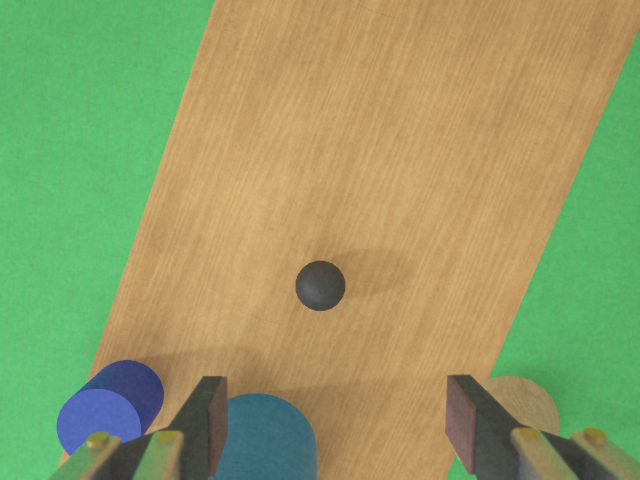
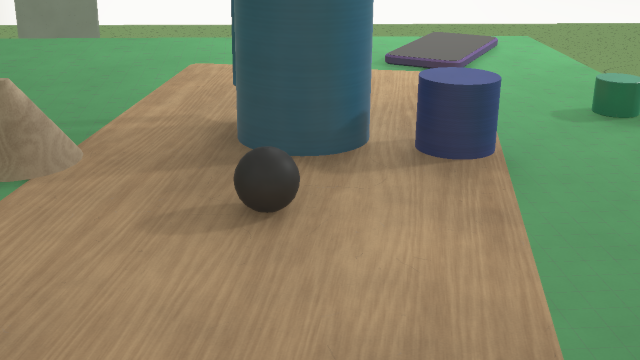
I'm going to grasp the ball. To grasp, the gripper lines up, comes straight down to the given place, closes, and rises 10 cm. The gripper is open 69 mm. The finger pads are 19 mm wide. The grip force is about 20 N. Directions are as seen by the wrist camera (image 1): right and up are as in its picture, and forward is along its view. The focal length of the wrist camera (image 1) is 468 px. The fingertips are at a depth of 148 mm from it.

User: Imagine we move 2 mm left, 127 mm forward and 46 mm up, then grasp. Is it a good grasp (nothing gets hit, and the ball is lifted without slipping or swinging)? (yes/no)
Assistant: no

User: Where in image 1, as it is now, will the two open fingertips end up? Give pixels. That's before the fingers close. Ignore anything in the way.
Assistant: (266, 250) and (383, 250)

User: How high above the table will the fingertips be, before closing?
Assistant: 18 mm

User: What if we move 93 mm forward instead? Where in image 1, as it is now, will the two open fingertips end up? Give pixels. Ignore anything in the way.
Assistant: (263, 341) and (397, 341)

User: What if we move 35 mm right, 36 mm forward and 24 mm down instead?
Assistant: (335, 433) and (509, 432)
